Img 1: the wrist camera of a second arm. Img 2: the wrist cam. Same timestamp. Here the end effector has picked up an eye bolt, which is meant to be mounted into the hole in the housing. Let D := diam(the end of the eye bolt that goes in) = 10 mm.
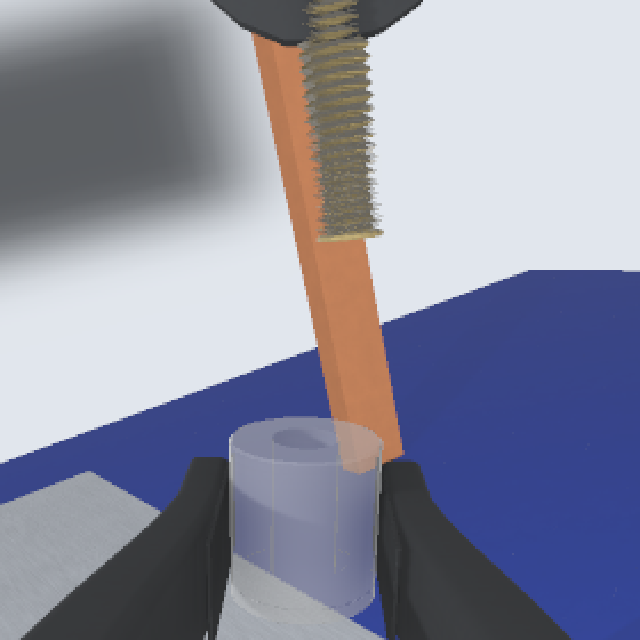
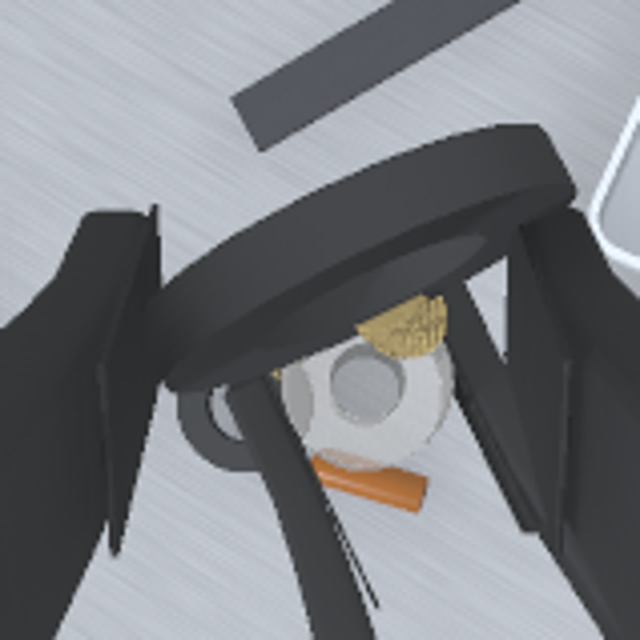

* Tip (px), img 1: (350, 238)
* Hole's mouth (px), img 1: (305, 438)
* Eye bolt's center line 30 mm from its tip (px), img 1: (329, 3)
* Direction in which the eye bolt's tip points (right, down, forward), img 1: [0.11, 0.94, 0.33]
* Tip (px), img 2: (406, 319)
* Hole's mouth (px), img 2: (367, 380)
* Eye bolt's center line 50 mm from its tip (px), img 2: (351, 256)
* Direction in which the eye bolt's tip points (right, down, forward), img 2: [0.12, 0.10, 0.99]
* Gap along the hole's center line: 29.2 mm
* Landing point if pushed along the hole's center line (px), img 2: (397, 343)
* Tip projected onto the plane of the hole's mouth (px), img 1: (343, 433)

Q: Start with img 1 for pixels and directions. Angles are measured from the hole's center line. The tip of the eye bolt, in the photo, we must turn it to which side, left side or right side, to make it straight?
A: left

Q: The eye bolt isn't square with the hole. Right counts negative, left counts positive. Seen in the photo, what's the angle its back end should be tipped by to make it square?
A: -7°

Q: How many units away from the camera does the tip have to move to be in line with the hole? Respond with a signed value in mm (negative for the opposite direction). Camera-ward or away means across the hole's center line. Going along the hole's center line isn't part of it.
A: -3.0

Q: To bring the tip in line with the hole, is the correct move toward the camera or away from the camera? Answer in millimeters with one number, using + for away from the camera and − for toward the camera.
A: -3.0

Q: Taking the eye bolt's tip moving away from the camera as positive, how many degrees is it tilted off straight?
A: -3°

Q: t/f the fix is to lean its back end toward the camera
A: true

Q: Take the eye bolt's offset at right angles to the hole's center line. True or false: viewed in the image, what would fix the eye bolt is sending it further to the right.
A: False

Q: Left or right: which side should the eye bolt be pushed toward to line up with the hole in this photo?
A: left
